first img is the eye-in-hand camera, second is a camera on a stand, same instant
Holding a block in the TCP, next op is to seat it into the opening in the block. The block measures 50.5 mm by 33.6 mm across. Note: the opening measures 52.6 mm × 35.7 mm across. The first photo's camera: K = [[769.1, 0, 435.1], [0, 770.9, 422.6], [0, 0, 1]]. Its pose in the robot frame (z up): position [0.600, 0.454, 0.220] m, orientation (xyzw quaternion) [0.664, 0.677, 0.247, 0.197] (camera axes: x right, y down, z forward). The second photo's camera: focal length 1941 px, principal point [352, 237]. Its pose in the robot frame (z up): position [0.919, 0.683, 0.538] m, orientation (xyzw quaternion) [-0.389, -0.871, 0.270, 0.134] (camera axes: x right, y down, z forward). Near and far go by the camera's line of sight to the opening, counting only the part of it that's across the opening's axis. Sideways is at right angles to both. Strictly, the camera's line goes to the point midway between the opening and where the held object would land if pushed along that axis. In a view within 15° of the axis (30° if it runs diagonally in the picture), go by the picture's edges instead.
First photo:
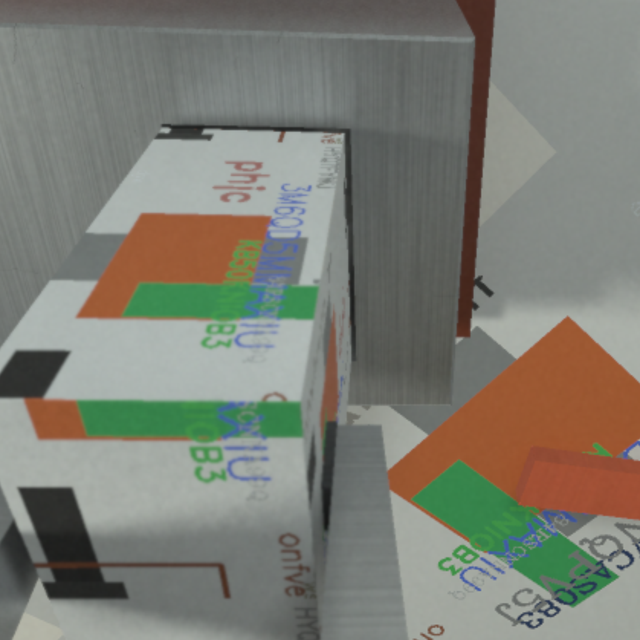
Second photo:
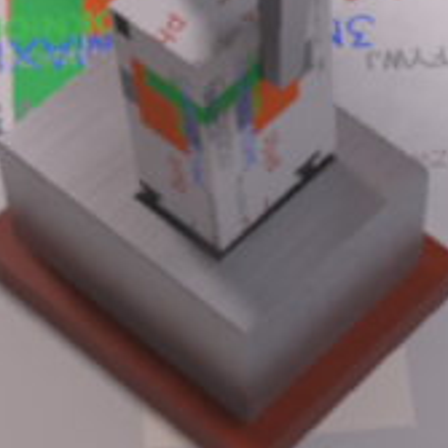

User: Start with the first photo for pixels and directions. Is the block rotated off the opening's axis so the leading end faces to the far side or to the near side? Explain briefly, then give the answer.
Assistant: If it were straight, the block would be seen about 26° from end-on
It's seen about 28° from end-on
Its tail end leans 28 - 26 = 2° to the far side, so its leading end points to the near side
Answer: Near side
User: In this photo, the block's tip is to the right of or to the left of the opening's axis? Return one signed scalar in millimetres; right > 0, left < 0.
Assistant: -0.4
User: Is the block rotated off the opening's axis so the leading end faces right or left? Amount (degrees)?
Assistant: 0 degrees
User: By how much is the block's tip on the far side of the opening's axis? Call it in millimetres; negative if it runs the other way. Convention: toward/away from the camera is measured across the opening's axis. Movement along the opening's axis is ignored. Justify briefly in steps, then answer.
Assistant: The first photo: leading end at [266, 254], opening at [268, 255]
The second photo: leading end at [239, 168], opening at [235, 177]
Let g be the gap along the axis, d the offset away from the first photo's camera, and s the offset to the right in the first photo
s ≈ -0.4 mm
In the first photo it looks 0.1 mm out along the axis: 0.43 g + 0.9 d = 0.1
In the second photo it looks 2.6 mm out along the axis: 0.6 g - 0.35 d - 0.72 s = 2.6
Solving: g = 3.1 mm, d = -1.4 mm
Answer: -1.4
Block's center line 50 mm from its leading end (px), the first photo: [224, 400]
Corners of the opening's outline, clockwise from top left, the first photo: [160, 124], [350, 128], [356, 361], [200, 361]
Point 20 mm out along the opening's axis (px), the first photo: [257, 299]
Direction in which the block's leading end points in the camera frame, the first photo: [-0.04, -0.62, 0.78]
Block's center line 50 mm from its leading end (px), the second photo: [227, 62]
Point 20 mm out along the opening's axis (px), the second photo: [234, 136]
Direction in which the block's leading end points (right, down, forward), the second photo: [0.02, 0.56, 0.83]
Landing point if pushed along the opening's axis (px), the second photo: [239, 174]
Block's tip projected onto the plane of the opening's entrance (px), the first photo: [268, 248]
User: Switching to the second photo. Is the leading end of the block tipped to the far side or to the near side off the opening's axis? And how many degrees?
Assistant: Far side, 1 degree
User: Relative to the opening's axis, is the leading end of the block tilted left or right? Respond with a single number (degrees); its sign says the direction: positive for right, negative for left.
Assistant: +2
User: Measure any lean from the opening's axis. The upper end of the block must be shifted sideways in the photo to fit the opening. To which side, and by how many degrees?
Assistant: Right, 2°
